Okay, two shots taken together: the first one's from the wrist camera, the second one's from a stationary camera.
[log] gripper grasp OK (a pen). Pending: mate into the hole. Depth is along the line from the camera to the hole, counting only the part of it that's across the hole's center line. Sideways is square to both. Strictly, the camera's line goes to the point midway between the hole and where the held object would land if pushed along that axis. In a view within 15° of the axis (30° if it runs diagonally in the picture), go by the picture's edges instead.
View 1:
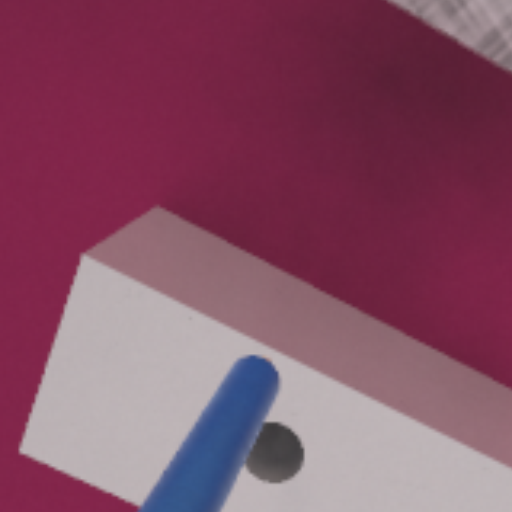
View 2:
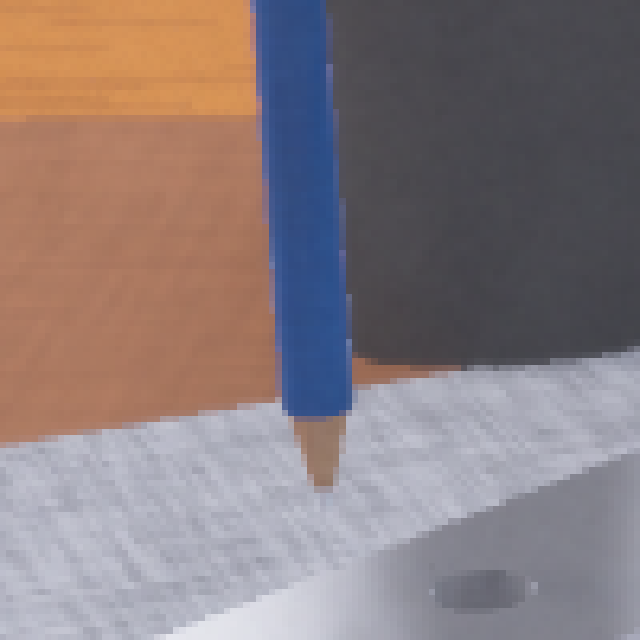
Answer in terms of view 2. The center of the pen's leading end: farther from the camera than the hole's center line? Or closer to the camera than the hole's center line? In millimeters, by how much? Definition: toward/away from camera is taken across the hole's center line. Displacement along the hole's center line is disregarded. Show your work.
View 2: leading end at (325, 513), hole at (482, 590)
View 1: leading end at (267, 358), hole at (272, 452)
Let g be the gap along the axis, d the offset away from view 2's camera, and s the offset to the right in view 2
s ≈ -16.1 mm
In view 2 it looks 9.3 mm out along the axis: 0.92 g + 0.39 d + 0.01 s = 9.3
In view 1 it looks -13.3 mm out along the axis: 0.38 g - 0.7 d + 0.6 s = -13.3
Solving: g = 6.6 mm, d = 8.8 mm
Answer: Farther, 8.8 mm

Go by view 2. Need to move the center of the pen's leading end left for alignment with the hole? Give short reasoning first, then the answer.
Leading end at (325, 513), hole at (482, 590)
Gap along the axis ≈ 6.5 mm
Pushed straight in, it lands at (329, 568)
Its miss has a component of 150.8 px left
Scale that way ≈ 9.36 px/mm
Offset = 150.8 / 9.36 = 16.1 mm
Answer: No
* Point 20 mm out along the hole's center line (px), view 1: (252, 497)
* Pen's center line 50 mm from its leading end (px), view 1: (202, 473)
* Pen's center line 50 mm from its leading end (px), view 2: (293, 68)
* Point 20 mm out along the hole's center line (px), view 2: (471, 416)
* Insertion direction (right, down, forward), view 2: [0.02, 0.92, 0.39]
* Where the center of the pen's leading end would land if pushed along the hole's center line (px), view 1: (273, 347)
